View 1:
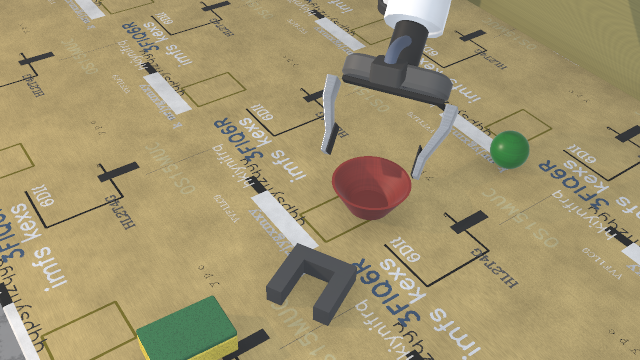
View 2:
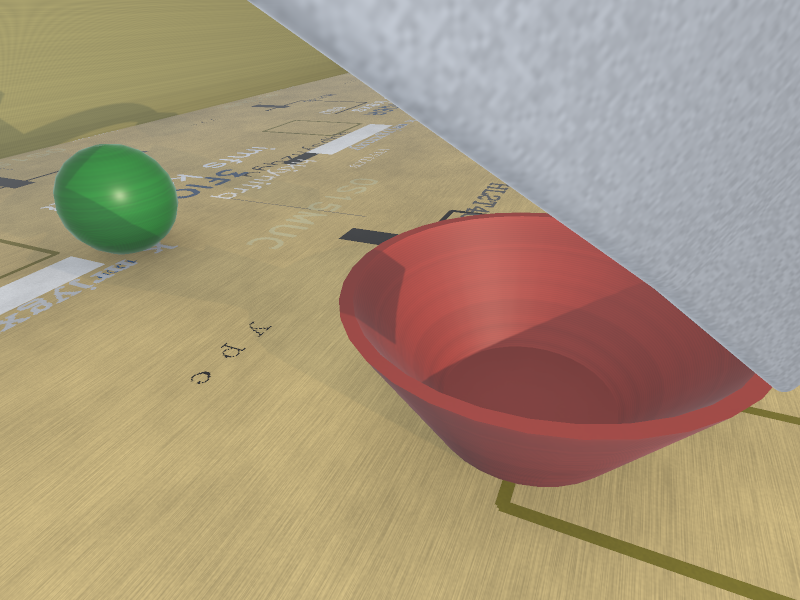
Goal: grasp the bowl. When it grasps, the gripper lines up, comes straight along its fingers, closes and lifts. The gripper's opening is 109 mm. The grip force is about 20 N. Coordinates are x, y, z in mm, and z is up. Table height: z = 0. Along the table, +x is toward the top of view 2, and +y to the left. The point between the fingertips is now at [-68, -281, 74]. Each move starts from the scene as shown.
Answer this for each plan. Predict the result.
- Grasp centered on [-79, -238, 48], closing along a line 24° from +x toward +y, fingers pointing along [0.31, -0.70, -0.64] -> It slips out as the fingers close.
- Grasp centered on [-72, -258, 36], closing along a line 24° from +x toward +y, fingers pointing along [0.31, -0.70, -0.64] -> It's held firmly, and lifts cleanly.
